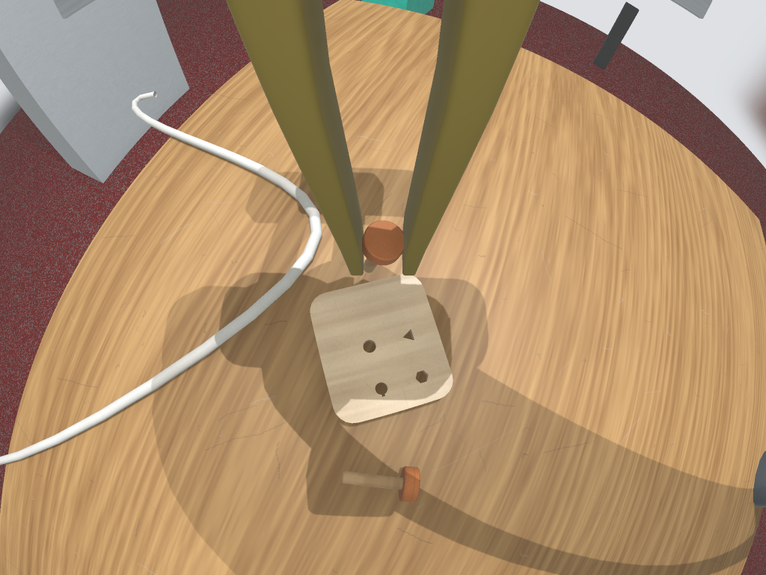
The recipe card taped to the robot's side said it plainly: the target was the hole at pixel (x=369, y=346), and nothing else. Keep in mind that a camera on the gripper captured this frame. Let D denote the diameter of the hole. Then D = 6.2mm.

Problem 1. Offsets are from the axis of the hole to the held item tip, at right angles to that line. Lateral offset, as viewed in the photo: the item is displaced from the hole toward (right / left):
Left
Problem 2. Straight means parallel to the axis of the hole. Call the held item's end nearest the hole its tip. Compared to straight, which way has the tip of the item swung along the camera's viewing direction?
Away from the camera
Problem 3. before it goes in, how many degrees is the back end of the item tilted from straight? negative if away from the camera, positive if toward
+3°
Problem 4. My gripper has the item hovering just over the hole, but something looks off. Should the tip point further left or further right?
Further right.
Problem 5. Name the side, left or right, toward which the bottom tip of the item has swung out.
left
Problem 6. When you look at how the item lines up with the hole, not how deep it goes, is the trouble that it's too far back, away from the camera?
Yes
